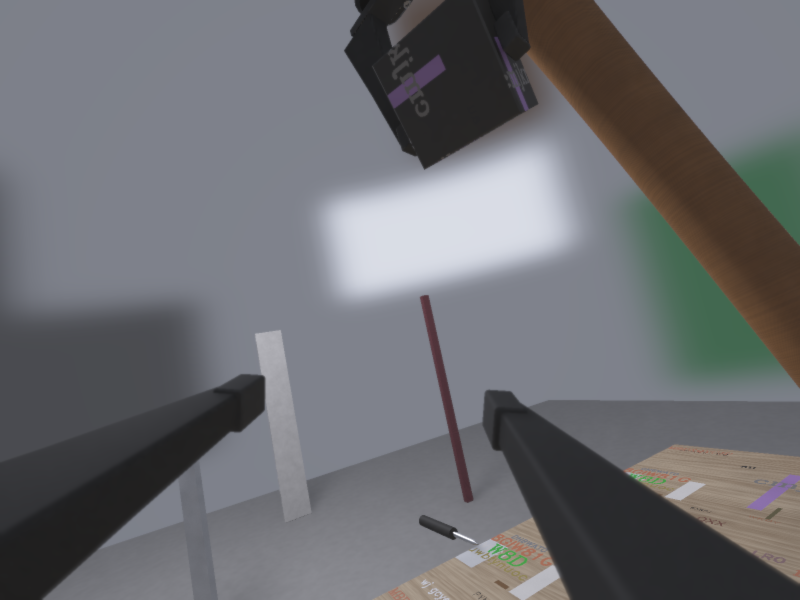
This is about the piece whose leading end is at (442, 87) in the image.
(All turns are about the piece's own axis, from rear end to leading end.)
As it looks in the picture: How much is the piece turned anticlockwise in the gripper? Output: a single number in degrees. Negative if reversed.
-10
